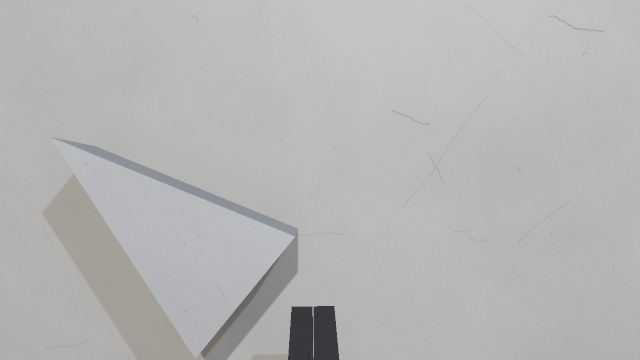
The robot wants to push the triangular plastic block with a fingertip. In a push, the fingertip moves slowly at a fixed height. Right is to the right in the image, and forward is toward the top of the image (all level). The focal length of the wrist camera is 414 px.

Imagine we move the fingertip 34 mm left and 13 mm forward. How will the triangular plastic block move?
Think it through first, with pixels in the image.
The push goes from (313, 341) to (189, 295).
In the image, it goes mostly left.
The center of mass is at (193, 238). Projected to the push's height, it's at (187, 241).
The push's line passes below the center of mass.
Pushing left, below the center of mass, turns it clockwise.
Answer: It slides, and turns clockwise by about 15° (seen from above).

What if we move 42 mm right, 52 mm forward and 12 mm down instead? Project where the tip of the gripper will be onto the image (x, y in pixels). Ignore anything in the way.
(449, 158)
